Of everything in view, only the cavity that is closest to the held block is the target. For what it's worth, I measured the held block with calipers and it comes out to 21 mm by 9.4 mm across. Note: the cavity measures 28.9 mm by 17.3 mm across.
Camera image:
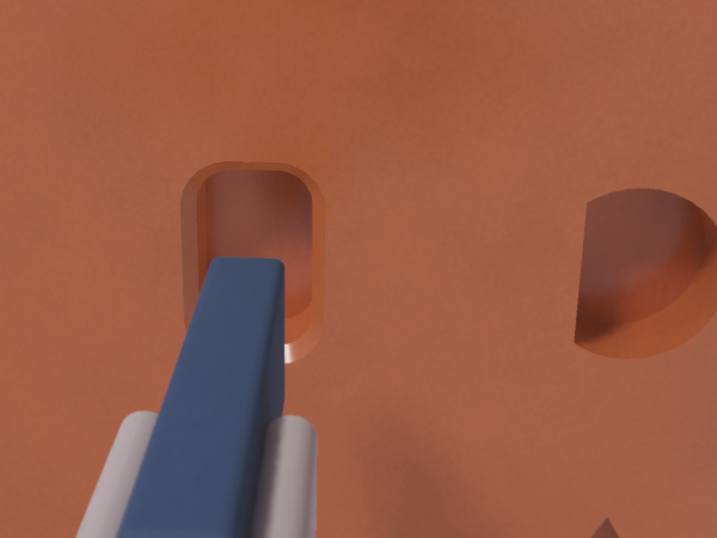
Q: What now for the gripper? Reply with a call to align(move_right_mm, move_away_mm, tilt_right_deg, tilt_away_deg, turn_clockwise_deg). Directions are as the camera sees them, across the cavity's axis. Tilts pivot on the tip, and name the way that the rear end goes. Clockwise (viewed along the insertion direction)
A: align(-1.5, 1.5, 0, 0, 0)
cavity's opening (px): (253, 265)
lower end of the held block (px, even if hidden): (248, 330)
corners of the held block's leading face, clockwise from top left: (216, 259), (279, 260), (280, 397), (218, 396)
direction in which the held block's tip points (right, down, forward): [0.02, -0.27, 0.96]
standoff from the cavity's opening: 20.2 mm
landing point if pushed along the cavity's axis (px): (265, 258)
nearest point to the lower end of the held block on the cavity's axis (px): (235, 337)
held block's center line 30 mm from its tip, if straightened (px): (211, 492)
